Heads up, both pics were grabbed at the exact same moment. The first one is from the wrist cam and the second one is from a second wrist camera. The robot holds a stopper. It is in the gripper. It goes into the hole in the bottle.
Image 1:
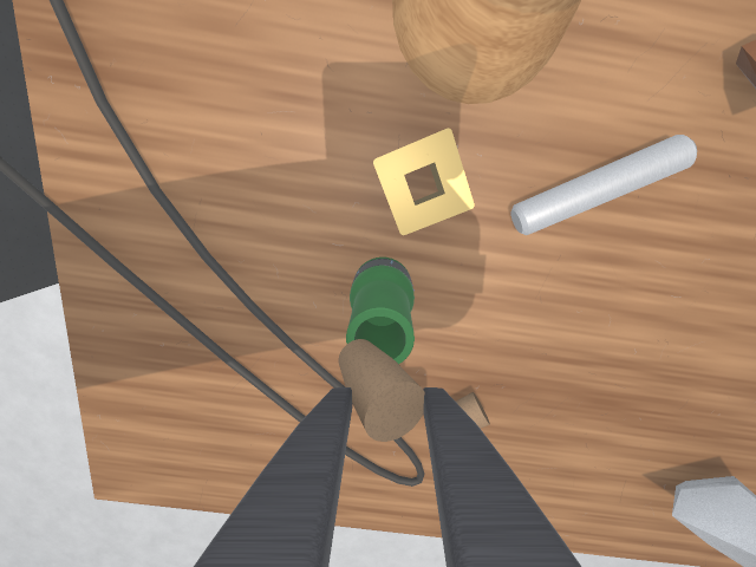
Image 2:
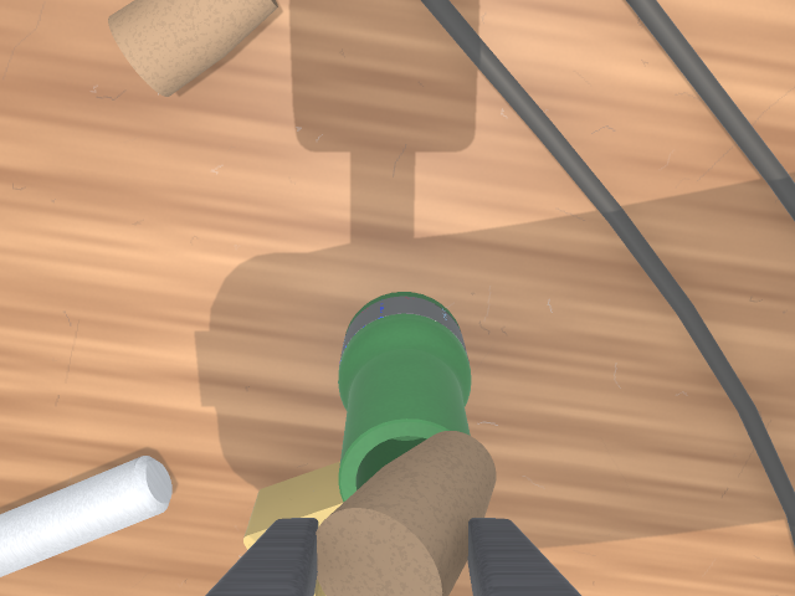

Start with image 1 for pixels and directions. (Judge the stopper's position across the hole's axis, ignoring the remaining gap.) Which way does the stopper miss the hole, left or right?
left

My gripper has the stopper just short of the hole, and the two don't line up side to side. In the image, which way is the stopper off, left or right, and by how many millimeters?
Left, 7.6 mm

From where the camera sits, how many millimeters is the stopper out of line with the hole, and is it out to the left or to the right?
7.6 mm, to the left

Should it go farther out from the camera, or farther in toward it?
Farther in toward the camera, 5.7 mm.

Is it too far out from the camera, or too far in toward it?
Too far out from the camera, 5.7 mm.

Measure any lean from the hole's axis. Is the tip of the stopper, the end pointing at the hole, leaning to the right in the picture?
No
